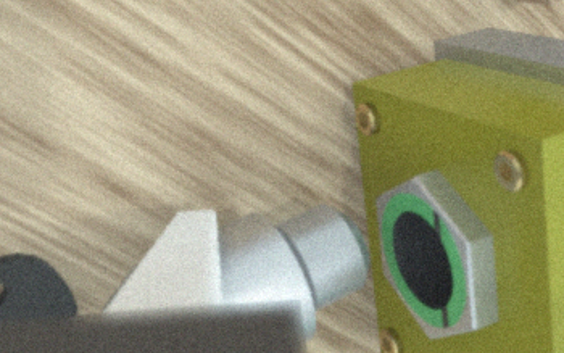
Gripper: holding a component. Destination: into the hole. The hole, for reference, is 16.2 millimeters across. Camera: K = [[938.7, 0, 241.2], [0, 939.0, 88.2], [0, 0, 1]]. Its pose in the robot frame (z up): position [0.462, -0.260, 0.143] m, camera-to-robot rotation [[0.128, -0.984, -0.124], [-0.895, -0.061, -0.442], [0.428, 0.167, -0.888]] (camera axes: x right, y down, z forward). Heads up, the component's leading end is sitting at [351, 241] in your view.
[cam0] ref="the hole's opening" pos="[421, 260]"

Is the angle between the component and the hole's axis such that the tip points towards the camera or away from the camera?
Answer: Towards

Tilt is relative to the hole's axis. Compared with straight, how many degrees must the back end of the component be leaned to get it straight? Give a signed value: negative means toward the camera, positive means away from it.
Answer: -4.4°

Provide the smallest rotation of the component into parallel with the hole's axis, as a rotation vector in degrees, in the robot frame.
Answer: [1, 0, -8]

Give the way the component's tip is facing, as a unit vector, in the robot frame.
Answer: [0.41, -0.91, 0.01]

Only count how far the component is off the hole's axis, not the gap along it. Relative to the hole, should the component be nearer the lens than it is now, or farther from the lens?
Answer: Nearer

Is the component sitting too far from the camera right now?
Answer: Yes

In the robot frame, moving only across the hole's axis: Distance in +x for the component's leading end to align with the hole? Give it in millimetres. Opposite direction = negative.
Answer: -0.9

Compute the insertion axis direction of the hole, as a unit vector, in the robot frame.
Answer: [0.28, -0.96, 0.00]

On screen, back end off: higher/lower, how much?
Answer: Lower, 6.5°

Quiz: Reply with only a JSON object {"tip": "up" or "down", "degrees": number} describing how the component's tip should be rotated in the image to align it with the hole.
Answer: {"tip": "down", "degrees": 6.5}

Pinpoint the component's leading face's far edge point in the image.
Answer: [339, 245]

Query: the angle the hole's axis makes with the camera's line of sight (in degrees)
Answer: 59.8°

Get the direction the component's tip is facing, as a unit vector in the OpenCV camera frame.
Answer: [0.87, -0.35, 0.34]

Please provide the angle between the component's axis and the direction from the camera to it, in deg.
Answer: 67.8°

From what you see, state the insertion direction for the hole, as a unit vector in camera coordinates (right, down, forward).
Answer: [0.89, -0.22, 0.39]

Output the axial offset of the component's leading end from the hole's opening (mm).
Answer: 5.6 mm

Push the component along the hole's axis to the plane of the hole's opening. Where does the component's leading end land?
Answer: [379, 231]

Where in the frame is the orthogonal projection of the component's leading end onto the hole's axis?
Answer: [392, 270]
